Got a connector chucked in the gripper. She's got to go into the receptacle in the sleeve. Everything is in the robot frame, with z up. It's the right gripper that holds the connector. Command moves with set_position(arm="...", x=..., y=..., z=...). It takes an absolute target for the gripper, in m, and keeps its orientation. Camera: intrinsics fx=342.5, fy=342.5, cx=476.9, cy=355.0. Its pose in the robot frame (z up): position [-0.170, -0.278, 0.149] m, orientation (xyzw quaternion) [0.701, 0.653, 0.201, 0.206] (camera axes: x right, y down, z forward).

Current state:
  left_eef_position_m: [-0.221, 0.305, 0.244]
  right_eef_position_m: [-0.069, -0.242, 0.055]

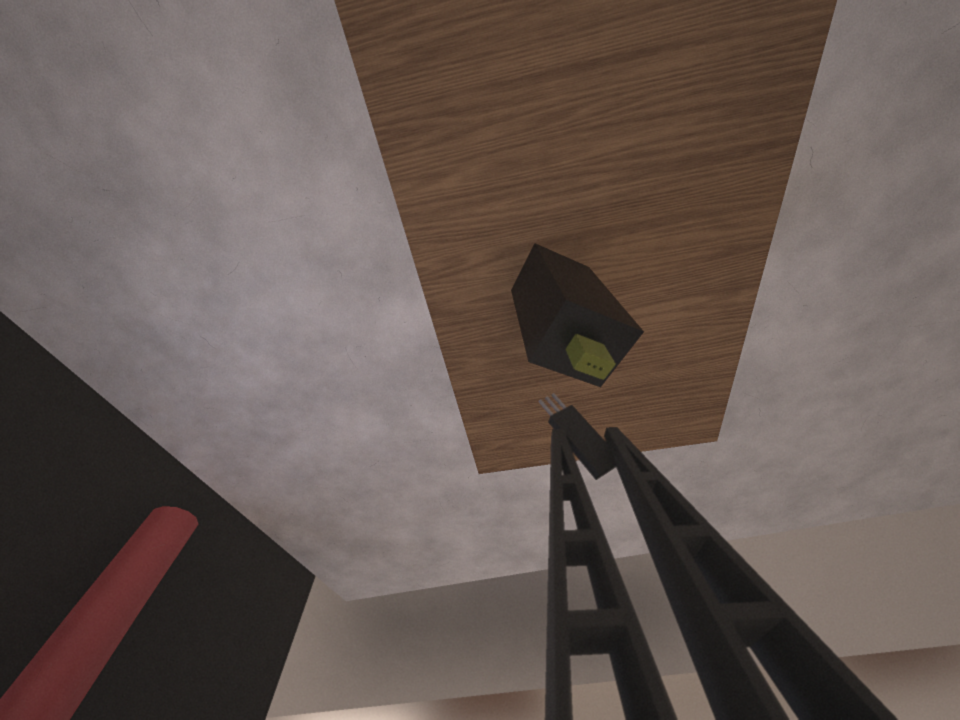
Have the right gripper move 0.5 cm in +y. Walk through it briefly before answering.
Now at [-0.069, -0.242, 0.055]
Move by [0.000, 0.005, 0.000]
x: -0.069 + 0.000 = -0.069
y: -0.242 + 0.005 = -0.237
z: 0.055 + 0.000 = 0.055
So: set_position(arm="right", x=-0.069, y=-0.237, z=0.055)
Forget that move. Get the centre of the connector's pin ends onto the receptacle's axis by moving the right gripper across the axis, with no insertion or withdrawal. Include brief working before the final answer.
Now at [-0.069, -0.242, 0.055]
Move by [0.003, 0.028, 0.000]
x: -0.069 + 0.003 = -0.066
y: -0.242 + 0.028 = -0.214
z: 0.055 + 0.000 = 0.055
So: set_position(arm="right", x=-0.066, y=-0.214, z=0.055)
